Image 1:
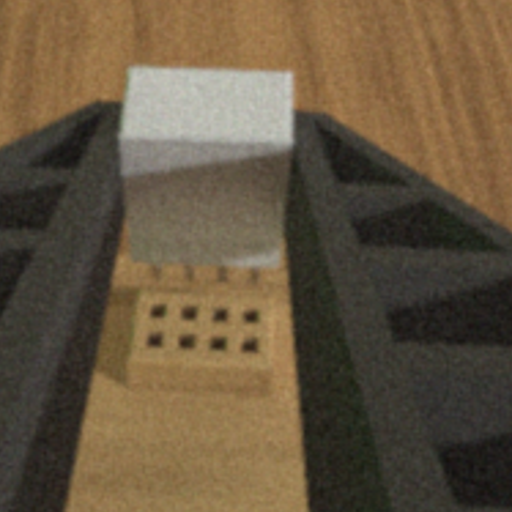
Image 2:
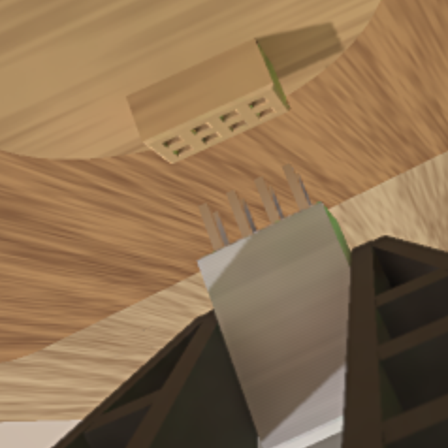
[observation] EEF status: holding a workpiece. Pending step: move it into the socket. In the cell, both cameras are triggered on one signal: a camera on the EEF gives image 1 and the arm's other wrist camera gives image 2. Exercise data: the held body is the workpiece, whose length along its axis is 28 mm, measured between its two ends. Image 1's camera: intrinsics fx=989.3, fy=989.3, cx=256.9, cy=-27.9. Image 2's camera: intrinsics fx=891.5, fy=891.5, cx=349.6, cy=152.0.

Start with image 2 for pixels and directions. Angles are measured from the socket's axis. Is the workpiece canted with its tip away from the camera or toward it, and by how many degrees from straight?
Tip away from the camera, 5°

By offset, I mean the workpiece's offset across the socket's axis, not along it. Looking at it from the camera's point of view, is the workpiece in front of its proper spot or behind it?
behind

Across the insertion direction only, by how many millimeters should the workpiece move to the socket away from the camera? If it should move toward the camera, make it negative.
-3.5 mm

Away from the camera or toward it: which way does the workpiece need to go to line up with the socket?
toward
